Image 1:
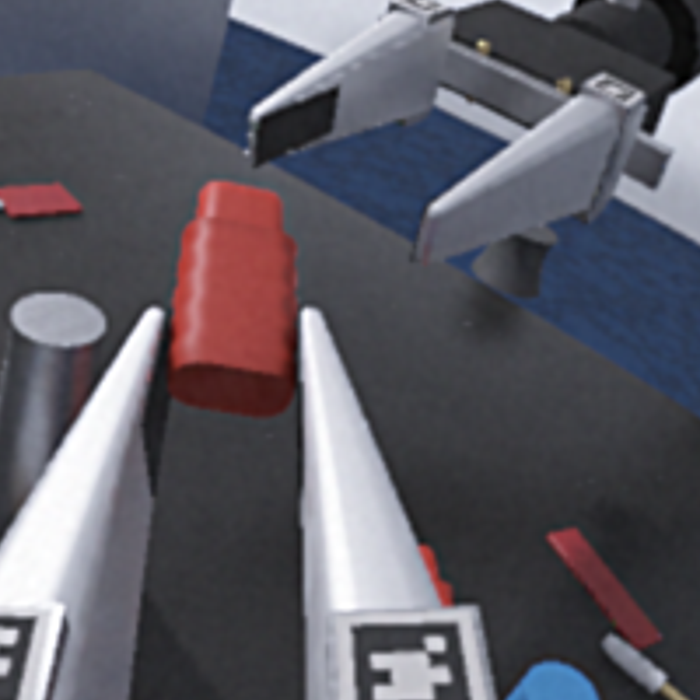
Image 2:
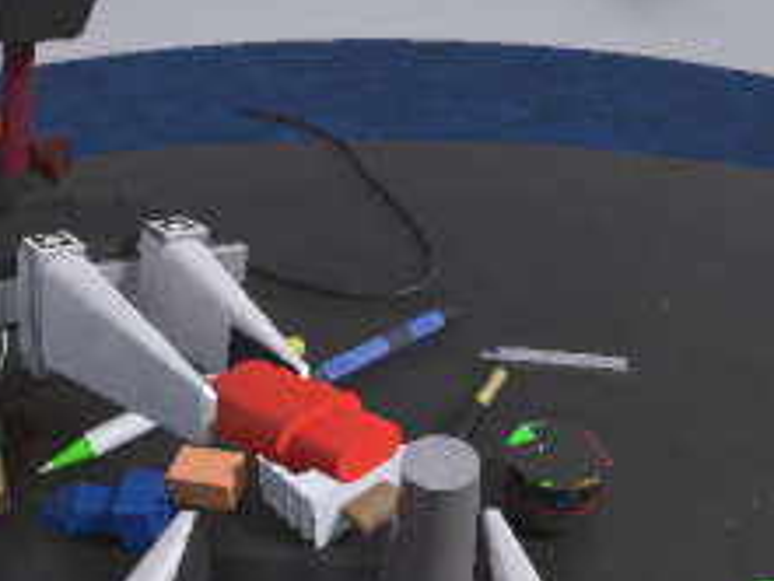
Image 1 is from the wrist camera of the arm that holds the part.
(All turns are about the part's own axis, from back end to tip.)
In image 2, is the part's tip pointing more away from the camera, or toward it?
Toward
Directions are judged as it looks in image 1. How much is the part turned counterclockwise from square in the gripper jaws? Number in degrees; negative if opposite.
-15
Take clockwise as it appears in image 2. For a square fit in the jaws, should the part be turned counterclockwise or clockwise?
Clockwise
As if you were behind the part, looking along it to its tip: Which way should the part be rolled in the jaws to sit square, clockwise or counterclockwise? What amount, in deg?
15° counterclockwise
